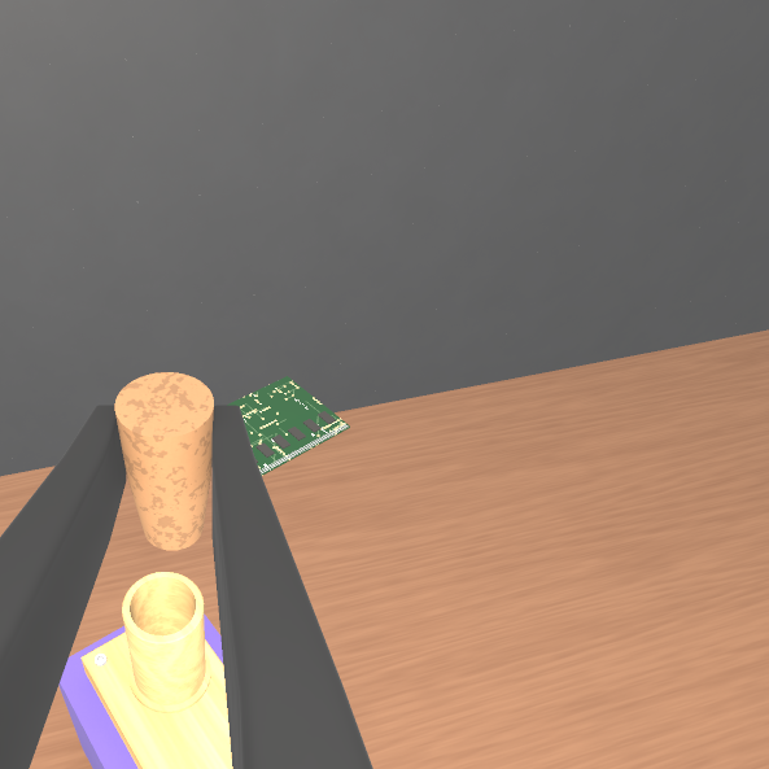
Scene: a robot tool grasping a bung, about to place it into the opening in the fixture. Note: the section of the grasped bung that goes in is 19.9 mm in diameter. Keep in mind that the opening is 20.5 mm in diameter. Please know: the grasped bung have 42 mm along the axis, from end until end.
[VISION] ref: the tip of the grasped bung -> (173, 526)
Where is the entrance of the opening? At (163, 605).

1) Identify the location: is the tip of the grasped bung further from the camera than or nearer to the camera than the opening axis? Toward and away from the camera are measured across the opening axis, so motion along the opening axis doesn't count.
Nearer
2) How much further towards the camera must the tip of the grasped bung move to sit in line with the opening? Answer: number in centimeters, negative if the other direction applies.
-0.4
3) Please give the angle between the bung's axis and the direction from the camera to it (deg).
38°
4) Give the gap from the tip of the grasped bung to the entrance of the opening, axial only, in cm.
4.5 cm
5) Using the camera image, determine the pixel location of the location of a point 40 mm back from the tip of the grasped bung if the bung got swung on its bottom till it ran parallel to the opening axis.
(165, 410)
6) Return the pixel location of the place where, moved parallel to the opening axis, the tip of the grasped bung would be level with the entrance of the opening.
(180, 616)
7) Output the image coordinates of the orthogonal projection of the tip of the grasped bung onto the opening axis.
(153, 514)
